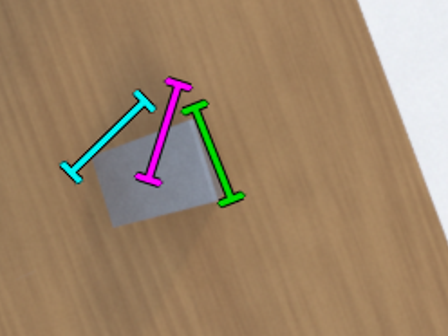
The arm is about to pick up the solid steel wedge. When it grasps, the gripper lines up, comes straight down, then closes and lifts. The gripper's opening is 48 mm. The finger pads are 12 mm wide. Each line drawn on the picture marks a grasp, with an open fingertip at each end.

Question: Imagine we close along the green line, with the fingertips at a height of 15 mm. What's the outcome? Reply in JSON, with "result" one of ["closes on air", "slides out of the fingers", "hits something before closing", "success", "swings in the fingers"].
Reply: {"result": "success"}
